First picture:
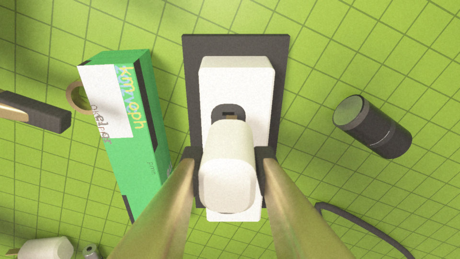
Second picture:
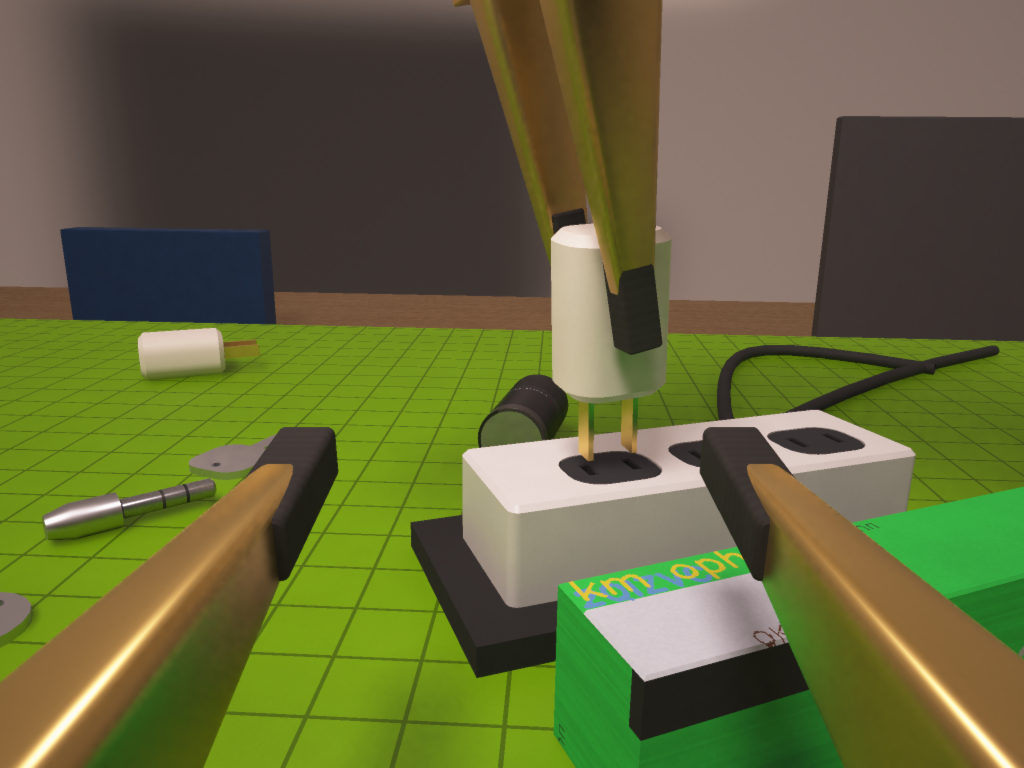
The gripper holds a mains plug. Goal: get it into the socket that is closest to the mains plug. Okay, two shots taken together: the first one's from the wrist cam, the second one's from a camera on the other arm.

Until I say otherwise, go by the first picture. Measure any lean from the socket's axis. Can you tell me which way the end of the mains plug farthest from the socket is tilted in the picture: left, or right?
Left

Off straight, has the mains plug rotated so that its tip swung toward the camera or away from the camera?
Away from the camera

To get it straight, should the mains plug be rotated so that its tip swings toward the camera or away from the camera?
Toward the camera

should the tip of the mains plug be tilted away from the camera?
no

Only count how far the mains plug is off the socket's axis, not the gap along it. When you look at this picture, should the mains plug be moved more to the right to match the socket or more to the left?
left
